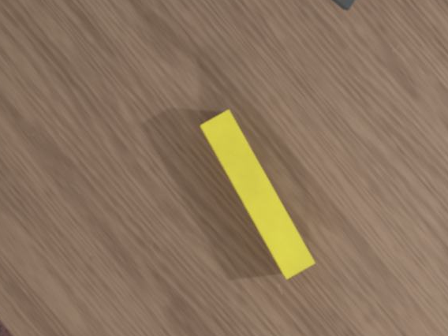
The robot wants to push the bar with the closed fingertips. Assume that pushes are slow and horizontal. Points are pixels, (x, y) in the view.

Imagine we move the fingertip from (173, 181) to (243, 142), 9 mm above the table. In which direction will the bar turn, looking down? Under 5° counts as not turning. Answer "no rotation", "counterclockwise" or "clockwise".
clockwise
